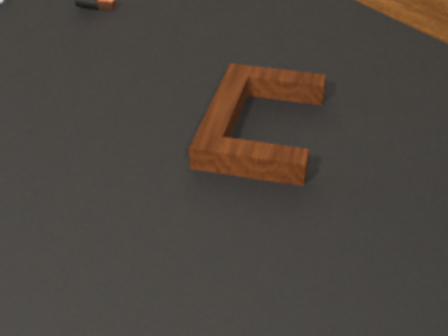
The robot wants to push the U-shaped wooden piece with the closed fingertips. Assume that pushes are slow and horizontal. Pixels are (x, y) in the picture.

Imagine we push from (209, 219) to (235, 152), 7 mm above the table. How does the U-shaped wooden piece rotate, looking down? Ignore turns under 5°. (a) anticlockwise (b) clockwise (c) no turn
c
